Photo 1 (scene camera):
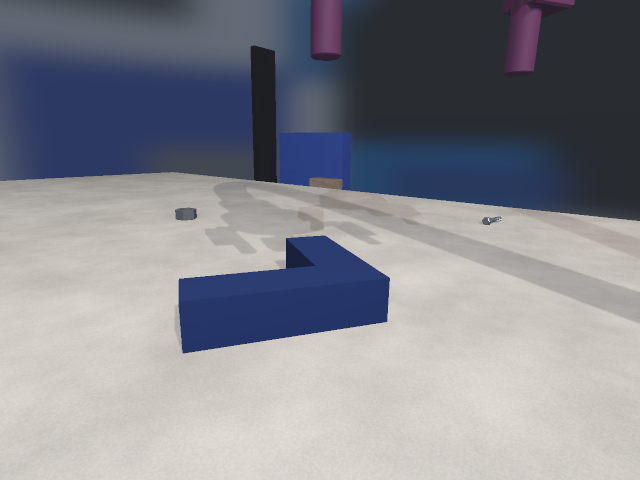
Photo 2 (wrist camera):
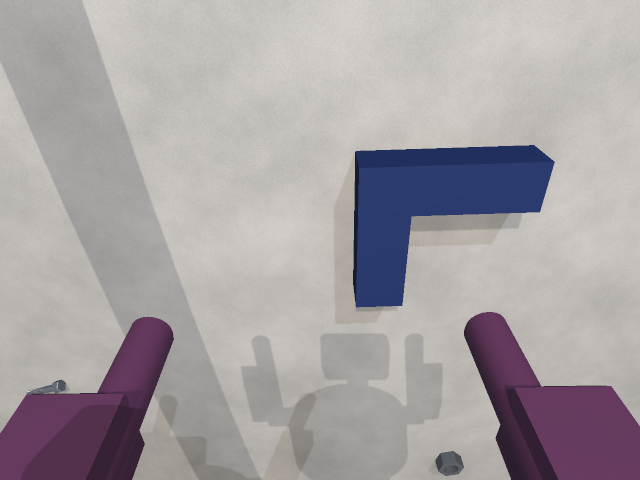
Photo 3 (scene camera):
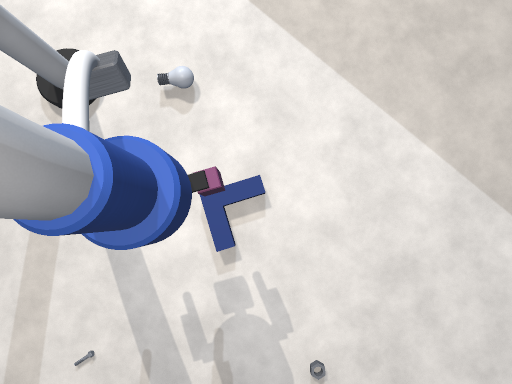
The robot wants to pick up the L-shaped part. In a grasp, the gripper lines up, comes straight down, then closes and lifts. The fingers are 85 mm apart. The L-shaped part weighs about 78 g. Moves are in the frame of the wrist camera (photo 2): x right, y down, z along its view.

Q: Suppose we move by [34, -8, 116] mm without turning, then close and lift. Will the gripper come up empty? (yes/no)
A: no

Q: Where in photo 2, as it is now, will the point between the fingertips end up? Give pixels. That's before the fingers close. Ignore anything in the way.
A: [378, 272]

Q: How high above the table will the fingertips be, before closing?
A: 13 mm

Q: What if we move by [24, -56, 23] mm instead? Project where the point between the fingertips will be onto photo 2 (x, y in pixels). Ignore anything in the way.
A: [387, 153]

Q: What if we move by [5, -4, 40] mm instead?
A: [331, 297]

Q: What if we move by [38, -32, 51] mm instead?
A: [411, 227]

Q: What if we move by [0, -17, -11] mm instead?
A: [318, 275]
